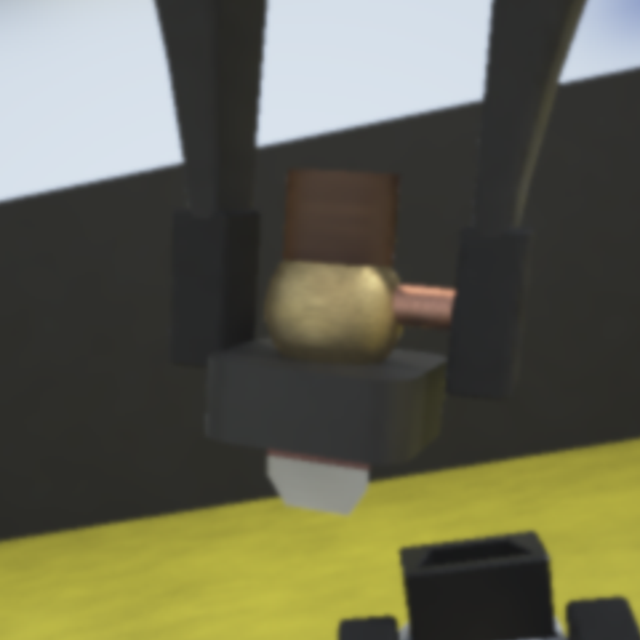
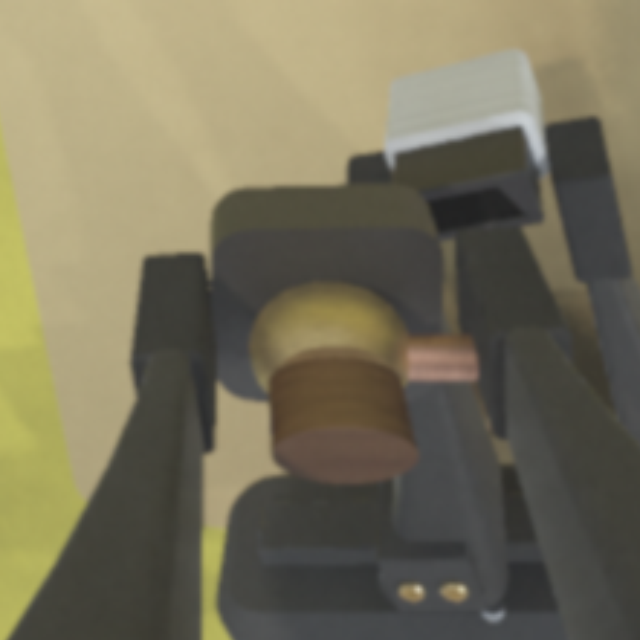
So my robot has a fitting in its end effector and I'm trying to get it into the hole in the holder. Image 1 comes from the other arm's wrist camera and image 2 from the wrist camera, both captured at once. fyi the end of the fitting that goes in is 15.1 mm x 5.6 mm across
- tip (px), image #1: [320, 506]
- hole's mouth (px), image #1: [471, 551]
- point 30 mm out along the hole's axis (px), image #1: [449, 342]
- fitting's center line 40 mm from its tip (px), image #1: [339, 227]
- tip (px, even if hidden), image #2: [313, 228]
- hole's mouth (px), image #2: [466, 211]
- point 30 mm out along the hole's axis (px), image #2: [468, 356]
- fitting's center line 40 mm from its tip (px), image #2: [338, 410]
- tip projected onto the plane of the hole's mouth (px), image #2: [318, 201]
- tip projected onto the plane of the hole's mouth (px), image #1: [327, 549]

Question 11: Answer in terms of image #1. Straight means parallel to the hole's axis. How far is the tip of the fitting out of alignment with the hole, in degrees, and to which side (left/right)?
12 degrees, left

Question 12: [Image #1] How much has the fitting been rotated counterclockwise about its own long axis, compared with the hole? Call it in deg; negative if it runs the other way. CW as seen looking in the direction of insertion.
-20

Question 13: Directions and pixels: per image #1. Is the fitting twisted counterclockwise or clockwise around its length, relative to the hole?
clockwise

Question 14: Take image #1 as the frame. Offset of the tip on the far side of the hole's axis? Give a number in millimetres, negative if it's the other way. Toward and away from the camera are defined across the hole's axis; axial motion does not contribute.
+6.6

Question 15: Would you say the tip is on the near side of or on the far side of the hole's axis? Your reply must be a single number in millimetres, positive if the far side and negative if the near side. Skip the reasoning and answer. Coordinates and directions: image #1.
+6.6

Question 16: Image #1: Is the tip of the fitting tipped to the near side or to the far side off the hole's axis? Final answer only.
near side

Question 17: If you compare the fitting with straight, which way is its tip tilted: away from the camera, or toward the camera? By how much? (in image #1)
Toward the camera, 4 degrees
